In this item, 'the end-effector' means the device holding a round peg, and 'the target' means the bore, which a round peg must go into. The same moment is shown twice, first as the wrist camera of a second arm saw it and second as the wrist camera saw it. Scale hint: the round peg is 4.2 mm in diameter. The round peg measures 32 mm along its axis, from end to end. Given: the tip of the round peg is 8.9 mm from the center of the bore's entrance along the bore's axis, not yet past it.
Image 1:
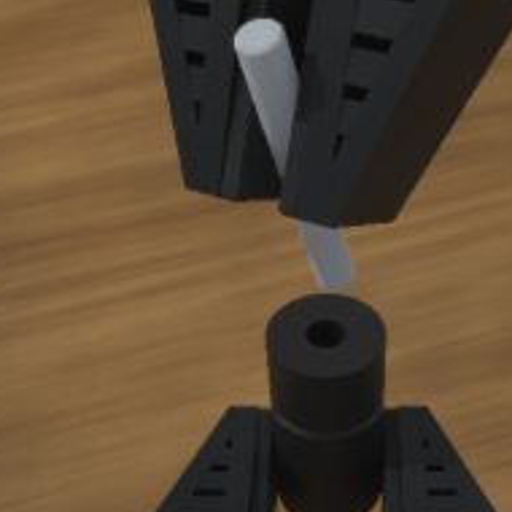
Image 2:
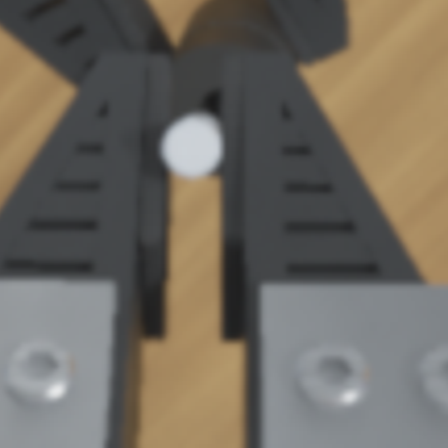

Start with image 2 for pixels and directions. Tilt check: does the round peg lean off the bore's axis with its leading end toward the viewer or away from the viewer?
Away
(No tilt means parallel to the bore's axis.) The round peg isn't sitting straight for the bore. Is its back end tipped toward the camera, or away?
Toward
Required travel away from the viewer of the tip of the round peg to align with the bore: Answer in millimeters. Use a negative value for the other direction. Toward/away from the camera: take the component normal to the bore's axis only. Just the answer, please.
-0.4
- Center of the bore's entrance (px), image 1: (325, 333)
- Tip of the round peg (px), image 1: (336, 277)
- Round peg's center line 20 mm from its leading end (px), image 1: (292, 141)
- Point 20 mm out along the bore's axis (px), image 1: (322, 186)
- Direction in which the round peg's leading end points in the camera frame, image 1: [0.19, 0.49, 0.85]
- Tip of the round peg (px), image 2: (199, 137)
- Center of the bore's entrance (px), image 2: (222, 111)
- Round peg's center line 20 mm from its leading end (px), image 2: (195, 143)
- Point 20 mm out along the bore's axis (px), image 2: (203, 173)
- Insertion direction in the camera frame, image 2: [0.12, -0.26, 0.96]
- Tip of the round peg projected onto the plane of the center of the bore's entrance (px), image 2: (208, 111)
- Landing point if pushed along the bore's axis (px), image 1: (336, 337)
